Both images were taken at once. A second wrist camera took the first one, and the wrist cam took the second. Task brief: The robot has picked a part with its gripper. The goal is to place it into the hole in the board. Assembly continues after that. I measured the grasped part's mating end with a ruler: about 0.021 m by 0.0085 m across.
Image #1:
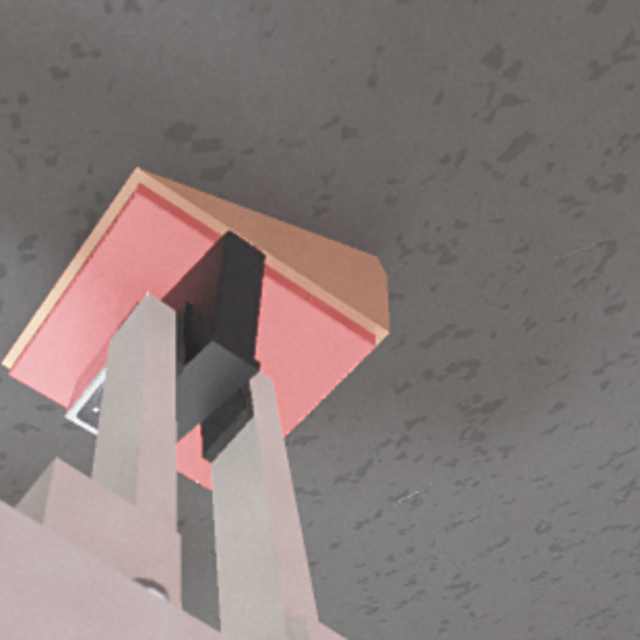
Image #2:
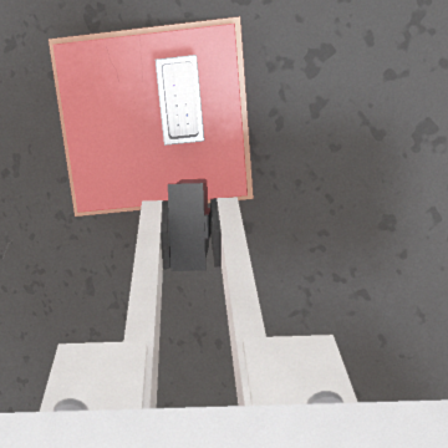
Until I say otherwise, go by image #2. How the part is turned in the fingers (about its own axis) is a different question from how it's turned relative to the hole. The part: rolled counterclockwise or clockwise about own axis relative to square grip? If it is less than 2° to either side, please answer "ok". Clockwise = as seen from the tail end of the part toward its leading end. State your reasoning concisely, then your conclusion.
Across its leading end, its midline runs from [180, 214] to [208, 213]
Square in the fingers, that would run from [180, 214] to [208, 213]
So it's rolled about 0°
So: ok

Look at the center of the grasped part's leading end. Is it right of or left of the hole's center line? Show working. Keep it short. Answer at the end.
Leading end at [194, 213], hole at [180, 100]
Gap along the axis ≈ 1.2 mm
Pushed straight in, it lands at [194, 213]
Its miss has a component of 14.8 px right
Scale that way ≈ 3.36 px/mm
Offset = 14.8 / 3.36 = 4.4 mm
So: Right

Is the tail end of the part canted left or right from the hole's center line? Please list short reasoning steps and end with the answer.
Leading end at [194, 213]
20 mm back along its center line: [189, 222]
If it were straight, that would be at [194, 228]
The difference has a component of 5.2 px left
At about 3.69 px/mm, that's 5.2 / 3.69 = 1.4 mm
Its tail end leans asin(1.4 / 20) = 4° that way, so its leading end points right
So: Left

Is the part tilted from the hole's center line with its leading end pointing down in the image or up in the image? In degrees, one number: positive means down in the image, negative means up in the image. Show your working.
Leading end at [194, 213]
20 mm back along its center line: [189, 222]
If it were straight, that would be at [194, 228]
The difference has a component of 5.8 px up in the image
At about 3.6 px/mm, that's 5.8 / 3.6 = 1.6 mm
Its tail end leans asin(1.6 / 20) = 5° that way, so its leading end points down in the image
So: 5

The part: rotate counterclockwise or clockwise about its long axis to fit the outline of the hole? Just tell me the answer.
Counterclockwise

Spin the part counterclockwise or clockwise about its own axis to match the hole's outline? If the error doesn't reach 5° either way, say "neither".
neither

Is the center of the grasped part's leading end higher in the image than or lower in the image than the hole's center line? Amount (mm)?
33.1 mm lower
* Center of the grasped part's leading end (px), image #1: [211, 278]
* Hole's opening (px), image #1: [120, 394]
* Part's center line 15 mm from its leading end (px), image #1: [202, 334]
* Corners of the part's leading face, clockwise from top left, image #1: [228, 227], [268, 254], [195, 325], [157, 301]
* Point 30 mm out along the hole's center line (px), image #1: [90, 500]
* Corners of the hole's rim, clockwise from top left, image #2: [160, 64], [192, 60], [199, 136], [168, 140]
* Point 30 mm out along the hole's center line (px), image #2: [178, 104]
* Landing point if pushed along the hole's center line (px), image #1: [212, 275]
